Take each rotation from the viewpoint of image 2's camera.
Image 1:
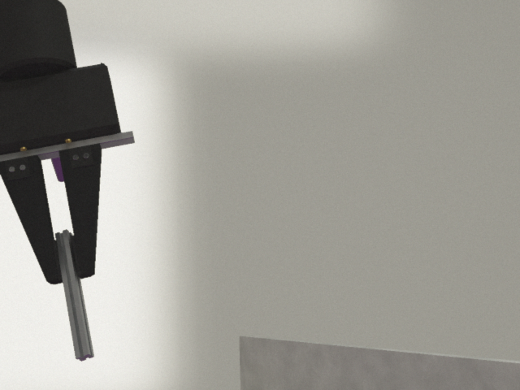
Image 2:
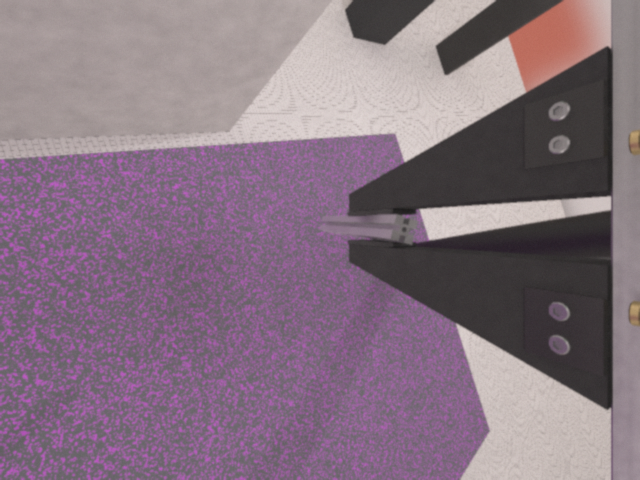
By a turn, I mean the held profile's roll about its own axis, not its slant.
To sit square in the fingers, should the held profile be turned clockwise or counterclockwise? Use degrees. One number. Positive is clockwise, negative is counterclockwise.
-15
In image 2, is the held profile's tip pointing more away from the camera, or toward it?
Away
